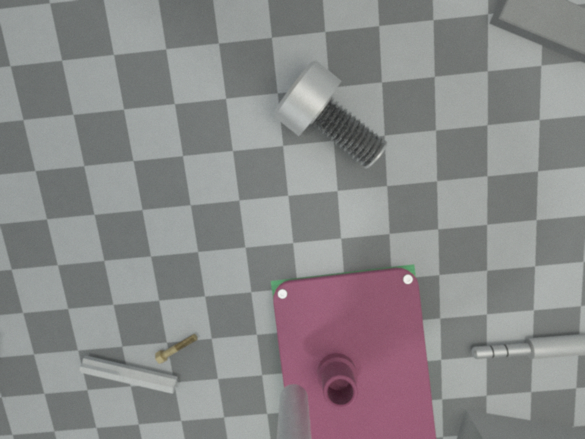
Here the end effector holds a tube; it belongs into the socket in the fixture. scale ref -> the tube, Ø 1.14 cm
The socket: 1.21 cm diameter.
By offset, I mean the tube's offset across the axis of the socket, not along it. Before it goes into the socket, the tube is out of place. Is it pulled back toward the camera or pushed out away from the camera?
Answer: Pulled back

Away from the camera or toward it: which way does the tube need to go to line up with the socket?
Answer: away

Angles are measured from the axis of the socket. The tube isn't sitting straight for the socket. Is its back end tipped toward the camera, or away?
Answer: Toward

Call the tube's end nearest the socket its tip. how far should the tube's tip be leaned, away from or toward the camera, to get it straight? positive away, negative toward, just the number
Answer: -2°

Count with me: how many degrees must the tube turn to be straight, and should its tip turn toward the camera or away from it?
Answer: 2 degrees, toward the camera.

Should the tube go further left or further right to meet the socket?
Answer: right

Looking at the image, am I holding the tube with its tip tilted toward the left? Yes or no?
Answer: Yes
